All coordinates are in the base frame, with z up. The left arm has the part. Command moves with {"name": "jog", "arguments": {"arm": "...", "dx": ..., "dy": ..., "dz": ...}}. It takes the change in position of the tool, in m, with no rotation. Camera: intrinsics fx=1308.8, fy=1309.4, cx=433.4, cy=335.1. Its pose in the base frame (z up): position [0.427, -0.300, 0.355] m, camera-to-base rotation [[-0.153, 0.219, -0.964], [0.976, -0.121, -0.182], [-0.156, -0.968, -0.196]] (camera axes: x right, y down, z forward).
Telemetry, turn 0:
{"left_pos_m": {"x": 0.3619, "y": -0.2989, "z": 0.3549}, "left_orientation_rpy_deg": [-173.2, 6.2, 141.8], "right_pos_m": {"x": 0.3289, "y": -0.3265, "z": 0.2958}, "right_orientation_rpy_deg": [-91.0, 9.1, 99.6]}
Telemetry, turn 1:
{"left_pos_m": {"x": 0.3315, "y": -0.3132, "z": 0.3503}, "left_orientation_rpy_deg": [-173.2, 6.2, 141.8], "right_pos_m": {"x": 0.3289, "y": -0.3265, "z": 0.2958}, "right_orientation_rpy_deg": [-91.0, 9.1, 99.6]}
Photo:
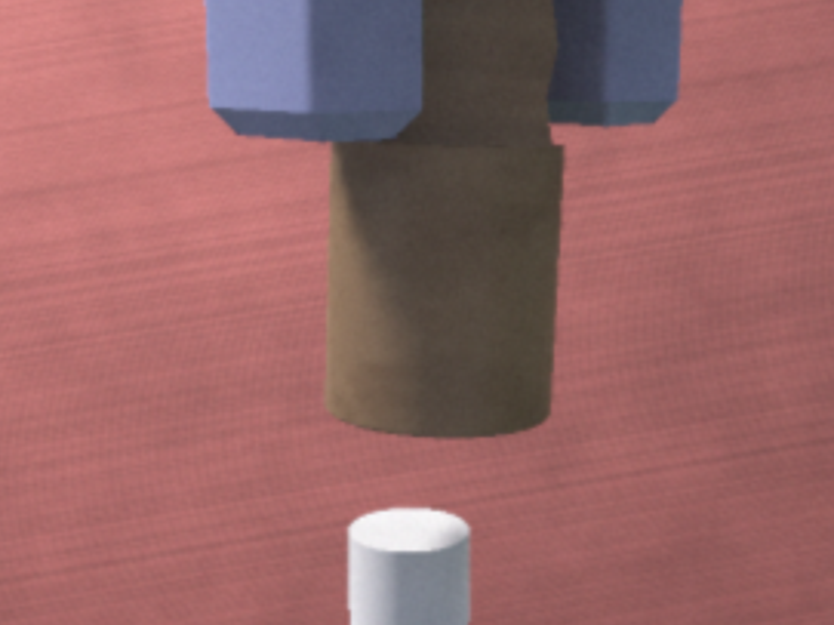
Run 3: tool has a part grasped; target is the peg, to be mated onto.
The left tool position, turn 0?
{"x": 0.3619, "y": -0.2989, "z": 0.3549}

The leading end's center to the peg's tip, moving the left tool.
{"name": "jog", "arguments": {"arm": "left", "dx": -0.0026, "dy": -0.0044, "dz": -0.0102}}

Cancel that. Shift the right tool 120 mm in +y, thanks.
{"name": "jog", "arguments": {"arm": "right", "dx": 0.0000, "dy": 0.1200, "dz": 0.0000}}
